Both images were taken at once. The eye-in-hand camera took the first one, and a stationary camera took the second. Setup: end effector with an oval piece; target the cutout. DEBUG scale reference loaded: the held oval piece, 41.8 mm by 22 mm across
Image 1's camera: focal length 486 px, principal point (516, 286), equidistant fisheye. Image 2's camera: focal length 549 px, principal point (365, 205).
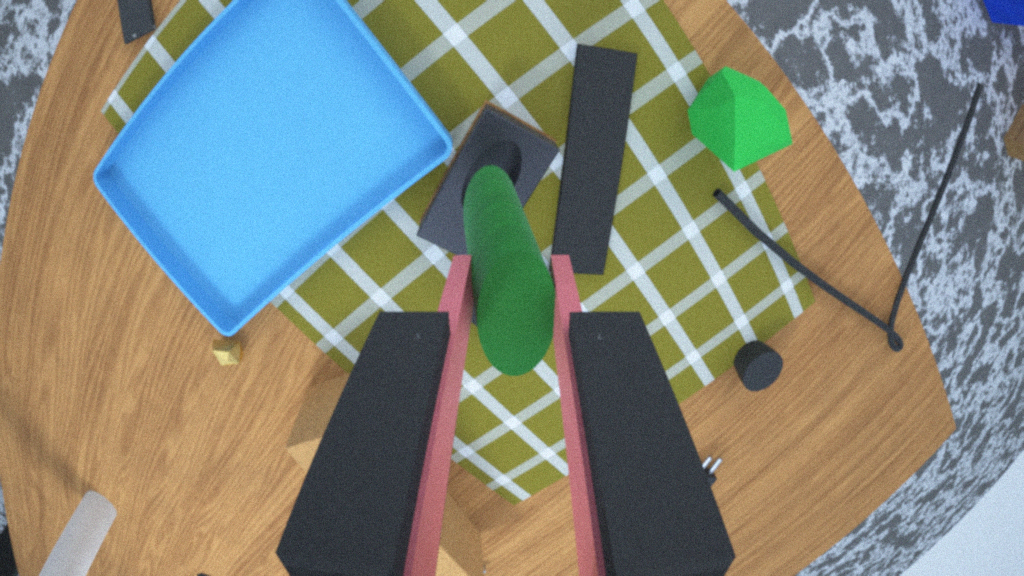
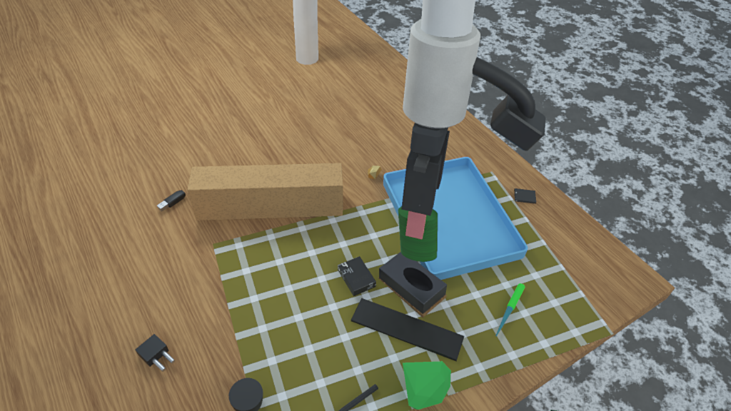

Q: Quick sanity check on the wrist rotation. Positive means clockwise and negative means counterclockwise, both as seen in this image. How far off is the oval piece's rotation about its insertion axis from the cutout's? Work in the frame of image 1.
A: -30°
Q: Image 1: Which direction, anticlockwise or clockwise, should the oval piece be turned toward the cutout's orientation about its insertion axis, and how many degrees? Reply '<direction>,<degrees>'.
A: clockwise,30
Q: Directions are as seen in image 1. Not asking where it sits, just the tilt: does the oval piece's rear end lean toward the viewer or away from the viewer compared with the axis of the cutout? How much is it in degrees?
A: Away, 3°
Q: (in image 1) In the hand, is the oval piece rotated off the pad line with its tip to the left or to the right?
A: Left
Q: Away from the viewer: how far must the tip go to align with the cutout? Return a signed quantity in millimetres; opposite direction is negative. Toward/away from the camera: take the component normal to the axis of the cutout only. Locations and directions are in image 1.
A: -1
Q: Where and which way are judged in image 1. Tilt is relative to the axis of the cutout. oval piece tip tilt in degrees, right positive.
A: -5
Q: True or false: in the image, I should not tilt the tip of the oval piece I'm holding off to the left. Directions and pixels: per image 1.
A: True
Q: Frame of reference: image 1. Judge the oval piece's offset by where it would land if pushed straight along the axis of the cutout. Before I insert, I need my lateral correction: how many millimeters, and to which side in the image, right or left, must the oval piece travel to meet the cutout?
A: 1 mm, right
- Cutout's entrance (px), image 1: (491, 179)
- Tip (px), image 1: (490, 215)
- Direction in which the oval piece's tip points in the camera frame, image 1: [-0.15, -0.52, 0.84]
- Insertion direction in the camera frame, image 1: [-0.07, -0.49, 0.87]
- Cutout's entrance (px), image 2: (417, 278)
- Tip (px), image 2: (418, 253)
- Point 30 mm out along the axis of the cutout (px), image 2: (419, 262)
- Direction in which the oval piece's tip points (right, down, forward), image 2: [0.09, 0.66, 0.75]
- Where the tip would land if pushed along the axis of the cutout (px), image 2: (416, 278)
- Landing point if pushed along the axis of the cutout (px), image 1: (489, 182)
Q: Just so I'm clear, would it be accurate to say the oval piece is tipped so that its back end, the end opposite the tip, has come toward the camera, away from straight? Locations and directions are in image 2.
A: Yes
